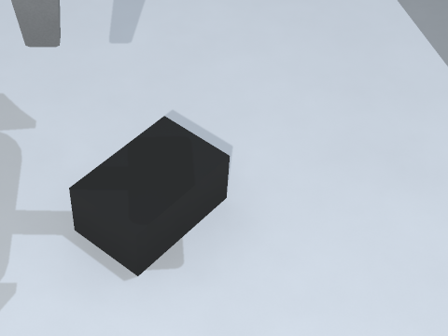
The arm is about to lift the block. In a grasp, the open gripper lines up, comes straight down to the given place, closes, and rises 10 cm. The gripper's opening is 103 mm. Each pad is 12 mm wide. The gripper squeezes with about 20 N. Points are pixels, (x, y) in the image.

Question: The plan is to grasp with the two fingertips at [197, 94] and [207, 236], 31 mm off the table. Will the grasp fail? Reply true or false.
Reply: true
